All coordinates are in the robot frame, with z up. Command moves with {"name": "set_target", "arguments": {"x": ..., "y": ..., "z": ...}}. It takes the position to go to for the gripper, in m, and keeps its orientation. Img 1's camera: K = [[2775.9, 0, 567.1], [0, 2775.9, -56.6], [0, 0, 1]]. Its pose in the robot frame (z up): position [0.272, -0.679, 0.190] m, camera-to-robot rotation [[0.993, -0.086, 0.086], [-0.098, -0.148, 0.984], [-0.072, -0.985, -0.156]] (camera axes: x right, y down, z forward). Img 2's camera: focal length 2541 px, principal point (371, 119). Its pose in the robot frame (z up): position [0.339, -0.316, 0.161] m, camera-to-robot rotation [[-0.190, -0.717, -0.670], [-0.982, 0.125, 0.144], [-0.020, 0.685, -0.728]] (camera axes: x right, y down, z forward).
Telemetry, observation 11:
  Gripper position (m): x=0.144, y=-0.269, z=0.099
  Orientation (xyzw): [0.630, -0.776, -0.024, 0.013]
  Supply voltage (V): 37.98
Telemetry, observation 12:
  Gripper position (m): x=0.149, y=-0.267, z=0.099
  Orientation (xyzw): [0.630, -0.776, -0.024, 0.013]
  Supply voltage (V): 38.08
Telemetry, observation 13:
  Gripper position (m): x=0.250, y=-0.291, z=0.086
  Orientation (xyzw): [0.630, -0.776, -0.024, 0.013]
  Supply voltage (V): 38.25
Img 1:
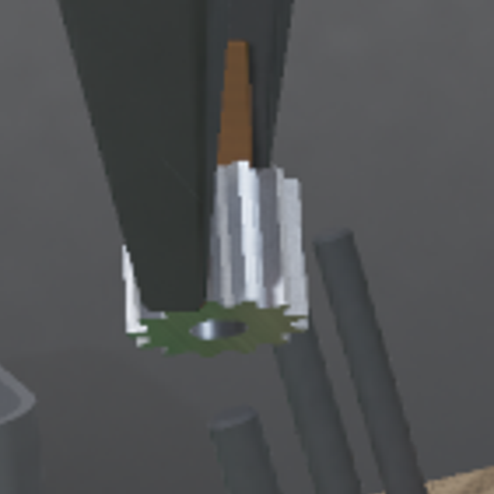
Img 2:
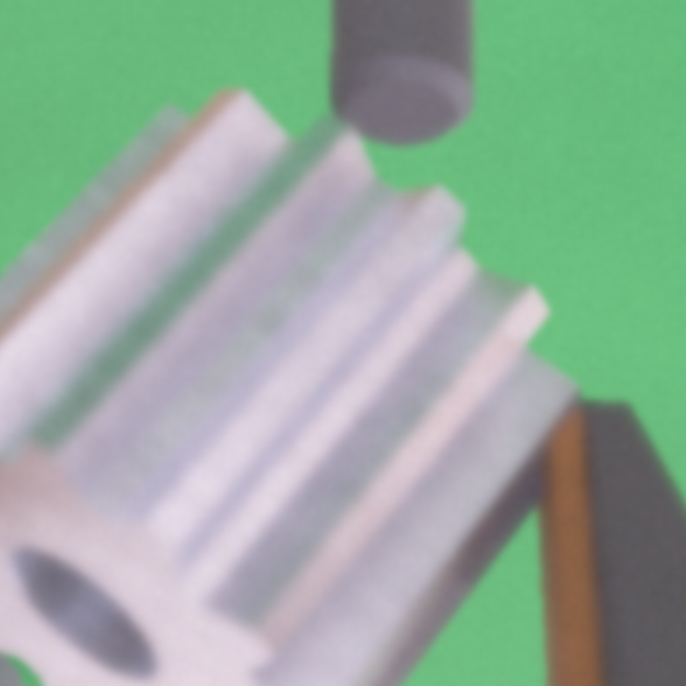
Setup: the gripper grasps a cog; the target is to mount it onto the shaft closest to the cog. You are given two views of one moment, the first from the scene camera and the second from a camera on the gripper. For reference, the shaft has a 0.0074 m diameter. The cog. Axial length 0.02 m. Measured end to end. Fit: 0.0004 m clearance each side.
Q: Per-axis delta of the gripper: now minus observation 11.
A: x=0.106, y=-0.022, z=-0.013

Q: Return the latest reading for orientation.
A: [0.630, -0.776, -0.024, 0.013]
